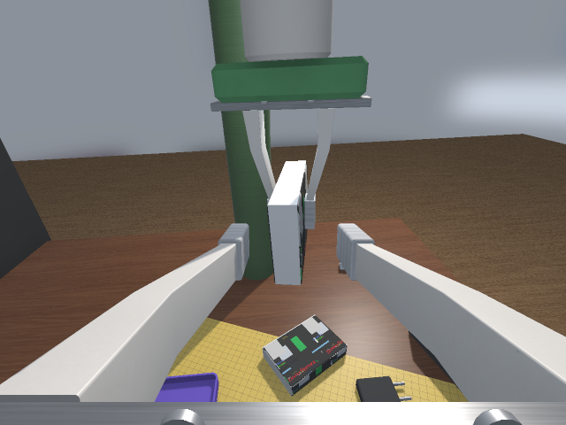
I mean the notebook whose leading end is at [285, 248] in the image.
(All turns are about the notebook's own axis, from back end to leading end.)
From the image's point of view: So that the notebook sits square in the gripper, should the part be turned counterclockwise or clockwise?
Clockwise
